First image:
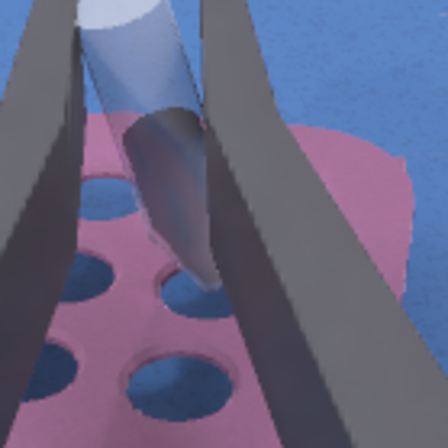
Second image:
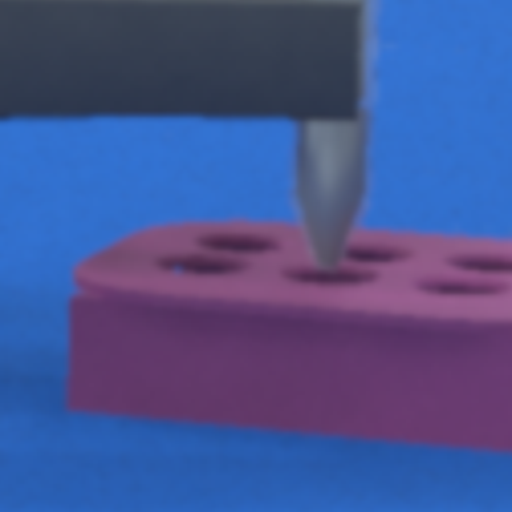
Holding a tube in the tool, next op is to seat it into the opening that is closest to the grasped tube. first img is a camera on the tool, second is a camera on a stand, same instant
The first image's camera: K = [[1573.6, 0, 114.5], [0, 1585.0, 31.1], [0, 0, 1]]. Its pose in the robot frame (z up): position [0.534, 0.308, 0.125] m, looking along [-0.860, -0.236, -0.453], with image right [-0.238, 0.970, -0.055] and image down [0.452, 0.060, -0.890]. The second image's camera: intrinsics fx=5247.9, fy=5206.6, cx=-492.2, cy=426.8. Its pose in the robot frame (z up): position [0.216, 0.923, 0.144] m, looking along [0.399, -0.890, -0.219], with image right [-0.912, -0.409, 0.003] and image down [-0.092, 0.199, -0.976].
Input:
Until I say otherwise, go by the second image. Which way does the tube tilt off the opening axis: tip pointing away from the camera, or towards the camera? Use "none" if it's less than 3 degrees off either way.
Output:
Towards
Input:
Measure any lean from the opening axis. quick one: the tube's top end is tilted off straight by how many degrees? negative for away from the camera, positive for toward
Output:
-14°
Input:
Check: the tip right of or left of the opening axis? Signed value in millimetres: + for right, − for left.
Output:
-0.6
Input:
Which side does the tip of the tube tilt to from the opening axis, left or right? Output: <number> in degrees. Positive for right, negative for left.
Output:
0
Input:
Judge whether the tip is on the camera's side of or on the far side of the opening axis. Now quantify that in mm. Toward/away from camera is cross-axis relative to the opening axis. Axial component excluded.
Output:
Camera's side, 0.4 mm
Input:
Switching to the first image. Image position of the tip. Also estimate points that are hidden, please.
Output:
(212, 284)
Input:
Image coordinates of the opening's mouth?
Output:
(209, 284)
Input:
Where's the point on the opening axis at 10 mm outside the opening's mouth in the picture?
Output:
(206, 210)
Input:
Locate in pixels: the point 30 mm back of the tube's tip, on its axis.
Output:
(136, 60)
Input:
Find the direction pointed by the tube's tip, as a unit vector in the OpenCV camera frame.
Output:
[0.30, 0.85, 0.43]
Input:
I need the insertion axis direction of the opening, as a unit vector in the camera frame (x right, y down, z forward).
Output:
[0.06, 0.89, 0.45]
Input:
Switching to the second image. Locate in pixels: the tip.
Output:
(326, 271)
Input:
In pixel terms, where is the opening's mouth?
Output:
(331, 274)
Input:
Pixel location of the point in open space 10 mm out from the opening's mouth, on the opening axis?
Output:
(333, 198)
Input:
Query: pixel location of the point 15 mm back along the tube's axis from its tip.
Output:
(331, 155)
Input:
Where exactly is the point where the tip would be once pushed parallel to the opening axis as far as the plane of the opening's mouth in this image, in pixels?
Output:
(326, 275)
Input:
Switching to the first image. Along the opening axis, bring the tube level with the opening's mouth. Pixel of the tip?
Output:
(213, 287)
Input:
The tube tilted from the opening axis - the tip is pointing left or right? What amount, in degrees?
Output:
Right, 14 degrees
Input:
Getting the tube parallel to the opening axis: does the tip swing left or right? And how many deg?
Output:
Left, 14 degrees
